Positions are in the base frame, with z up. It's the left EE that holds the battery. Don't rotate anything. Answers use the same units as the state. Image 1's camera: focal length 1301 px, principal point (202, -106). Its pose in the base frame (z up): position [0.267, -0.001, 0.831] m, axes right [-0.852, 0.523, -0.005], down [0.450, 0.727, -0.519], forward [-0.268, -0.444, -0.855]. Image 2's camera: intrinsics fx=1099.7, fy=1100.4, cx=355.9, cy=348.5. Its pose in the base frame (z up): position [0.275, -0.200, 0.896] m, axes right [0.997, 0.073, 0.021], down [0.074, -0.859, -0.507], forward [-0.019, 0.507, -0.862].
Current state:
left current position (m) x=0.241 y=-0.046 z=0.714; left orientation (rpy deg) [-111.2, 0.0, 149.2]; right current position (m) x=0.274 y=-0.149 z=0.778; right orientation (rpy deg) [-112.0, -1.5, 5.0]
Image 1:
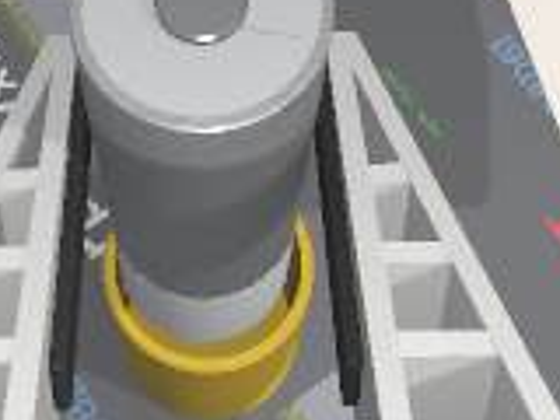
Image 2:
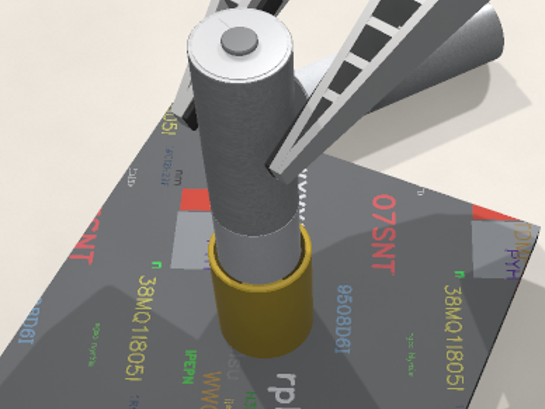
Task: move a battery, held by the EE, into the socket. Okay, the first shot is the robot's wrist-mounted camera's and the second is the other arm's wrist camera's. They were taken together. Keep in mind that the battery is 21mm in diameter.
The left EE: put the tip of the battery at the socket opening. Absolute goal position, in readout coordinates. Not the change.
x=0.241 y=-0.045 z=0.714
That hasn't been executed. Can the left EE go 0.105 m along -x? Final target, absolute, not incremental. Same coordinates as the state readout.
x=0.136 y=-0.046 z=0.714
